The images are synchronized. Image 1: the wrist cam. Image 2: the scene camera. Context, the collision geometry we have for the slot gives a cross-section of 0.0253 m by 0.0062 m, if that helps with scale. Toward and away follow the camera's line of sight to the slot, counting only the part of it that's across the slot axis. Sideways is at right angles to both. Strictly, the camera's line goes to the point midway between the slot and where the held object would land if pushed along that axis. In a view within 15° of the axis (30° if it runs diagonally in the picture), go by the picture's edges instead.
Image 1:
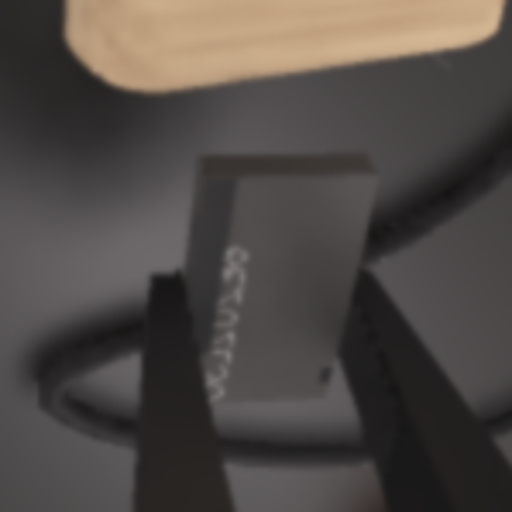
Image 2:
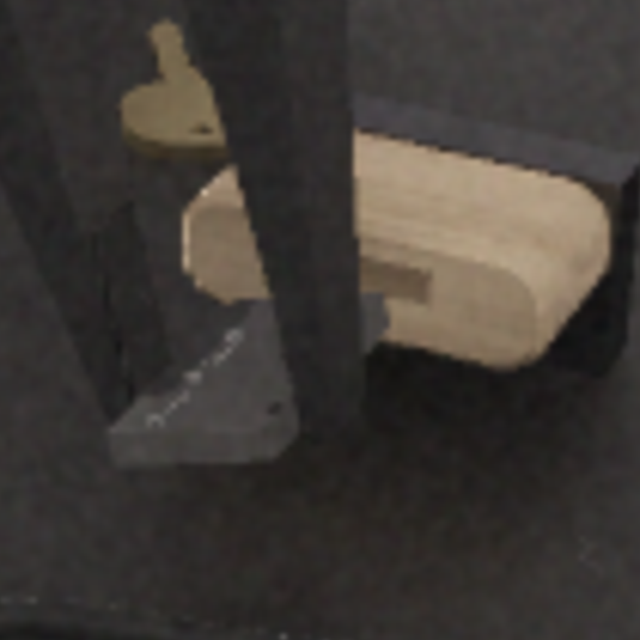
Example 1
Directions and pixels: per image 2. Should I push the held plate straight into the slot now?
Not yet. Twist the held plate 16 deg clockwise, as seen from its rear end. Move the held plate 2.1 mm away from the viewer. Then guide it straight in.
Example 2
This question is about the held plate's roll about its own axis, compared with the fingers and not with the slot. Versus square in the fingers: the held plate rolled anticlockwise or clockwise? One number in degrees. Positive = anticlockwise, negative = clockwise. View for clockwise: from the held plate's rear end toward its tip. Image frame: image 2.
0
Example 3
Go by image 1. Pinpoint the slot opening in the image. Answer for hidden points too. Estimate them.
[296, 42]
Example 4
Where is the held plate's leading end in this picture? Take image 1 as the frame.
[289, 164]
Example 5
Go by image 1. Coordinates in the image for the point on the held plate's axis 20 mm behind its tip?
[269, 279]
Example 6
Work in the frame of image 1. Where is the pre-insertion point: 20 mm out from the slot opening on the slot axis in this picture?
[274, 171]
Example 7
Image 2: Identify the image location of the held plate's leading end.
[313, 312]
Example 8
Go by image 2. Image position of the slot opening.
[354, 272]
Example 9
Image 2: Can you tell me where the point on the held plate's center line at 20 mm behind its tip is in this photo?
[257, 372]
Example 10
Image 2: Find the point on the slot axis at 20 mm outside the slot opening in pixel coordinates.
[301, 329]
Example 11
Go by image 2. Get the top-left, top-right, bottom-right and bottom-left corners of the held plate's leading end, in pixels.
[235, 298], [384, 292], [391, 325], [243, 331]
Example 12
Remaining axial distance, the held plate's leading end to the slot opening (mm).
17.7 mm
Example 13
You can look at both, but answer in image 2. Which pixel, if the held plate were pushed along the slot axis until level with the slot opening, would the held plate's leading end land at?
[360, 261]
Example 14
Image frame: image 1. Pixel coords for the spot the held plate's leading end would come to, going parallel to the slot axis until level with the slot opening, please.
[309, 49]
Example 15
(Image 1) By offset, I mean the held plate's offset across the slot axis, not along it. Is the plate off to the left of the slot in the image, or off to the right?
It's off to the right.
